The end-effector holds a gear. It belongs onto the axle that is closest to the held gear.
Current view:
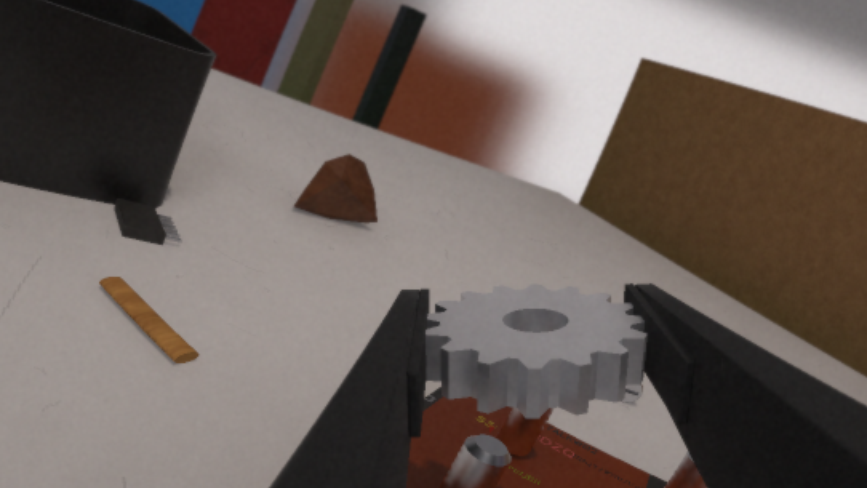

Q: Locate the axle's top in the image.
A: [491, 445]
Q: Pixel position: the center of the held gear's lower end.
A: [533, 364]
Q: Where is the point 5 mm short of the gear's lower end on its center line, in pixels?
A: [534, 340]
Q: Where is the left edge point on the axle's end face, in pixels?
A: [475, 437]
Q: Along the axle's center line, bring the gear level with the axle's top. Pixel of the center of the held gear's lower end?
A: [490, 443]
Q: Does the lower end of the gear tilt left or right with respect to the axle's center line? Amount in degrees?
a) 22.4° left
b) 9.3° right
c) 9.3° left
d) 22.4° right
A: d
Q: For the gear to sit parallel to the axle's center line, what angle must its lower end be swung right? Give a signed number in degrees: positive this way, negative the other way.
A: -22.4
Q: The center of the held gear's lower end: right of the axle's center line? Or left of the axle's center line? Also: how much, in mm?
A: left, 0.3 mm
